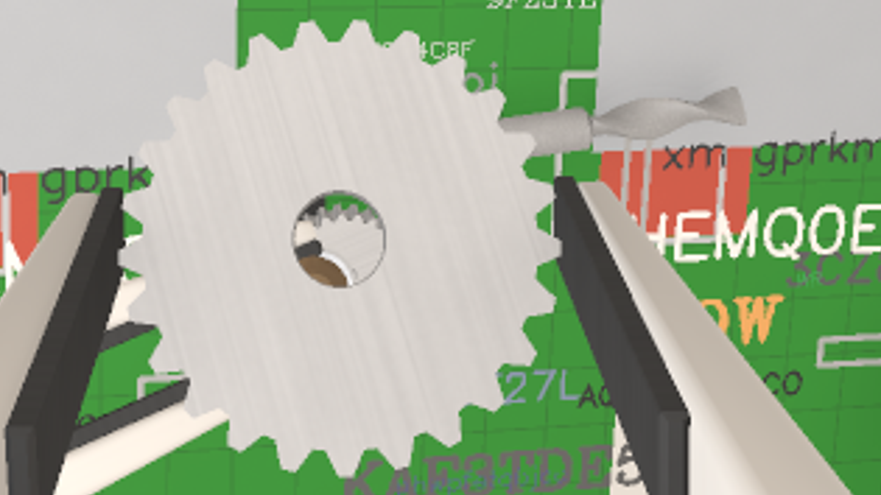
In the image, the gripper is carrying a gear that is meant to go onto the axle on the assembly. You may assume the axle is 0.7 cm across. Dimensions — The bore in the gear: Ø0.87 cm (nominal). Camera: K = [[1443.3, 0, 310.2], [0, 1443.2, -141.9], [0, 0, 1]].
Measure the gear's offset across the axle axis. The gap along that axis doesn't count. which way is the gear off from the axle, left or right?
right

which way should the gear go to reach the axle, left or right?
left

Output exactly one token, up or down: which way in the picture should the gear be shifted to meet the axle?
down

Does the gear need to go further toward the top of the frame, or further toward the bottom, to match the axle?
Further toward the bottom
